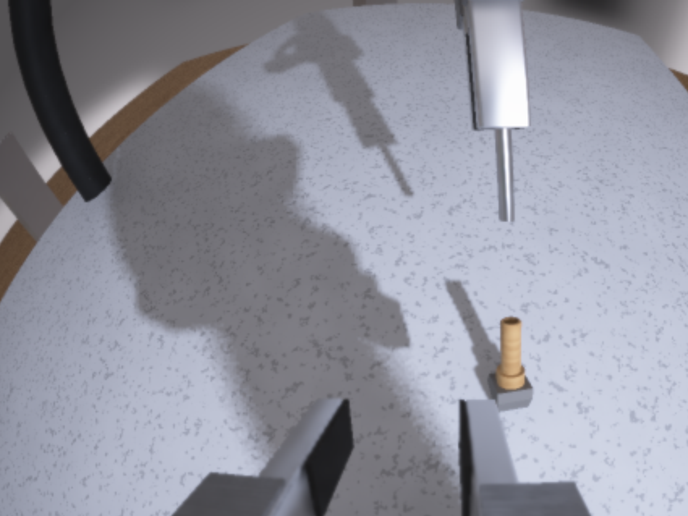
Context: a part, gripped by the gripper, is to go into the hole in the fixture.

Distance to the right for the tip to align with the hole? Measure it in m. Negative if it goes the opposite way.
0.001

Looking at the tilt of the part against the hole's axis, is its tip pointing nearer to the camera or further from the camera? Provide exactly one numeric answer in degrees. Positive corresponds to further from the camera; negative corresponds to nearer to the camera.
0

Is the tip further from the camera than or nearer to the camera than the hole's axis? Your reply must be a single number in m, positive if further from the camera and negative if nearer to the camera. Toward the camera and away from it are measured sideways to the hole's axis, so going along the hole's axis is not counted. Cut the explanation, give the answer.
0.002
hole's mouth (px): (510, 320)
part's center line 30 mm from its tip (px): (503, 144)
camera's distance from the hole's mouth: 16.8 cm
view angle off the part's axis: 78°
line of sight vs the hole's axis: 64°
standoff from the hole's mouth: 0.043 m
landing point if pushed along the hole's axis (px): (508, 318)
